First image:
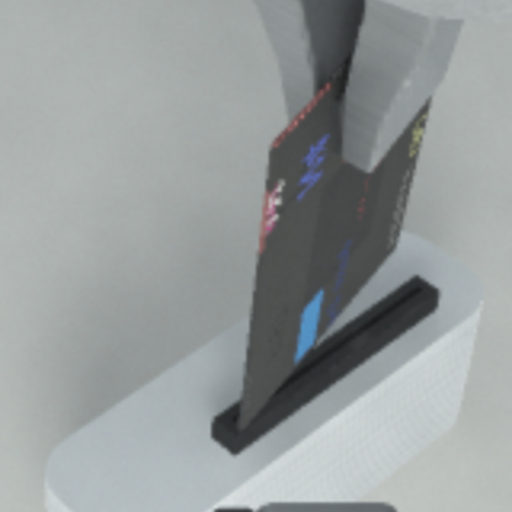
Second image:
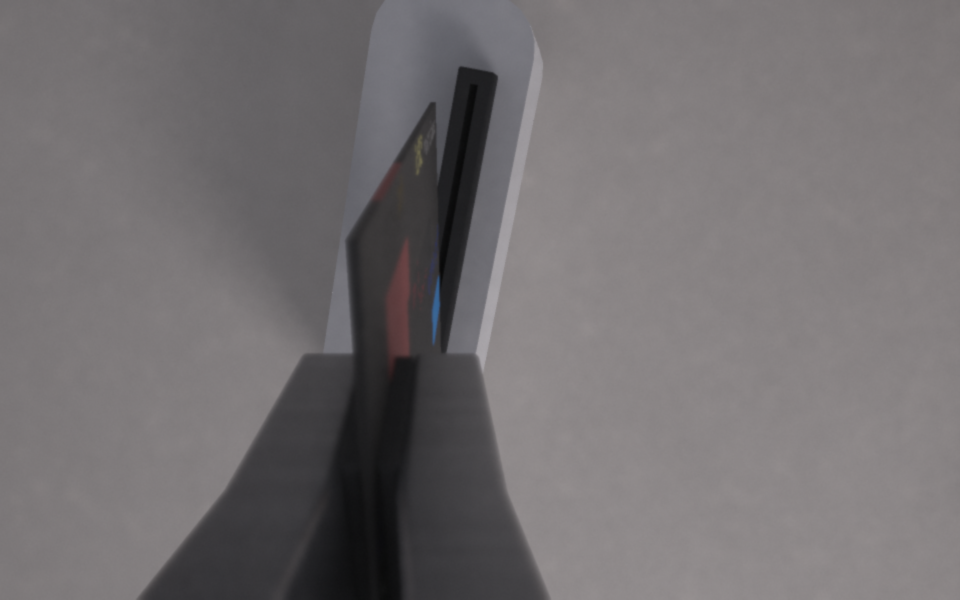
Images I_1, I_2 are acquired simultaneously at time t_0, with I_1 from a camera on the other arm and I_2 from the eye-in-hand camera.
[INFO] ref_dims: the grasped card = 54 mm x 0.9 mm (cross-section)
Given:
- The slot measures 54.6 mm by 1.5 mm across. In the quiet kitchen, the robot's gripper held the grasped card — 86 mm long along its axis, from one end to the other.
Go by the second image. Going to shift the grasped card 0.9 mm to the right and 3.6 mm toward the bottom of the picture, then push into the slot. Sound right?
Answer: No. That move goes the wrong way. Tilt the grasped card's tail end 7 degrees to the left and 9 degrees toward the top of the picture, pivoting on its leading end. Twist it 10 degrees clockwise, as seen from its tail end. Move the grasped card 0.9 mm to the right and 3.6 mm toward the top of the picture. Then slide it straight in.
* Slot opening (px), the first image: (330, 352)
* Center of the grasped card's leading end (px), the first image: (319, 336)
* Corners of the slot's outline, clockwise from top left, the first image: (233, 416), (415, 287), (420, 291), (239, 421)
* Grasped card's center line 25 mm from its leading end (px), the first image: (332, 263)
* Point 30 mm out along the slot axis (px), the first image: (343, 242)
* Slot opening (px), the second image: (447, 230)
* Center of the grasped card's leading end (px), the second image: (436, 253)
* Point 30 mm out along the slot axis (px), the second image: (415, 251)
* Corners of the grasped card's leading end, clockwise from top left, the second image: (430, 110), (436, 110), (441, 379), (436, 379)
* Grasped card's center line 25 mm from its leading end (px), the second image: (427, 301)
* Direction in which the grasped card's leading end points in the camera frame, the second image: [0.00, -0.35, 0.94]
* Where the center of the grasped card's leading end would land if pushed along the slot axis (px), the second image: (443, 248)
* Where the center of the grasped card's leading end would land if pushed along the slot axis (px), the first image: (316, 360)
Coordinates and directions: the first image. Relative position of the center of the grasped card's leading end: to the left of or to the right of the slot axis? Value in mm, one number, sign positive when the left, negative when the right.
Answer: 2.5
